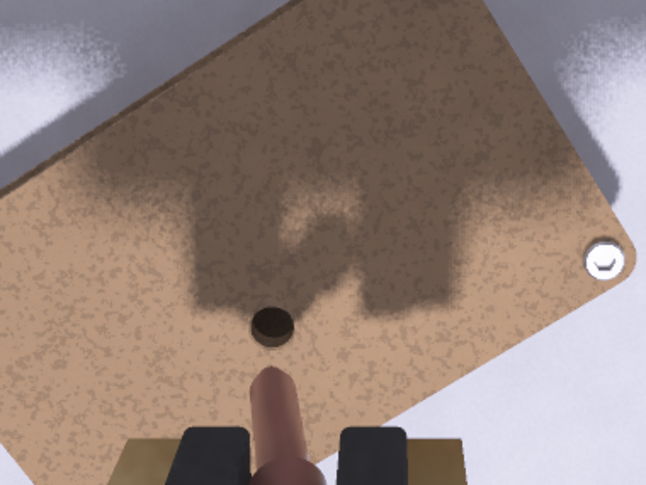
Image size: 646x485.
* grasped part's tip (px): (271, 378)
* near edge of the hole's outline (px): (275, 308)
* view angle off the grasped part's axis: 27 degrees
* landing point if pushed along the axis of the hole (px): (279, 332)
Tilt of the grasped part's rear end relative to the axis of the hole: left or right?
right
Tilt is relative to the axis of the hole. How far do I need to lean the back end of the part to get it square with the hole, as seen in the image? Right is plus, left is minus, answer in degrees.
-8°
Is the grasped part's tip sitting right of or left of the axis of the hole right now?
right
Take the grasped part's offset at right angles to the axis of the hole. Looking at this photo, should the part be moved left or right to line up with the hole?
It should be moved left.
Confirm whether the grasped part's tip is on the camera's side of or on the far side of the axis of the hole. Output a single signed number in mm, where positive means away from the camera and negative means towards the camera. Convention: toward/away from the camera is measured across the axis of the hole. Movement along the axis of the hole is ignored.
+0.6
